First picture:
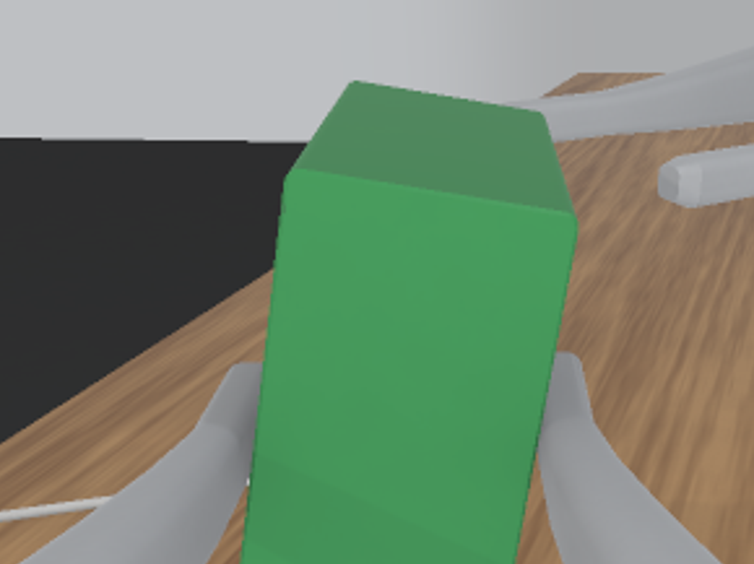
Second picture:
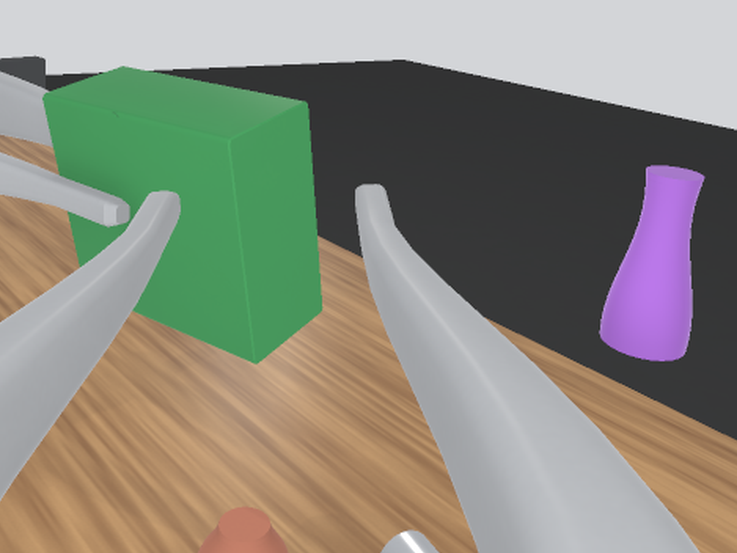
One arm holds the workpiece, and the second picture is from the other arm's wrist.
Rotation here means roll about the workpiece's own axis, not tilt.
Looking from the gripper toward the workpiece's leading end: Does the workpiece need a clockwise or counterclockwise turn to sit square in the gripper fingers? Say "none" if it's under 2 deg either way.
counterclockwise

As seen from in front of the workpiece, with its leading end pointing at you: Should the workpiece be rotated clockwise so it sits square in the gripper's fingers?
yes

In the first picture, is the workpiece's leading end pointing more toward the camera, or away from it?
away

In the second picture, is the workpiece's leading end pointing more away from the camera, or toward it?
toward

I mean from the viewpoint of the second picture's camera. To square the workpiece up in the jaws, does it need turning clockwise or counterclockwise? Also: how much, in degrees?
clockwise, 11 deg

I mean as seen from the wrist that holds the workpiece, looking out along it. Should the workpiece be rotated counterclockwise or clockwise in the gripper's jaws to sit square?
counterclockwise
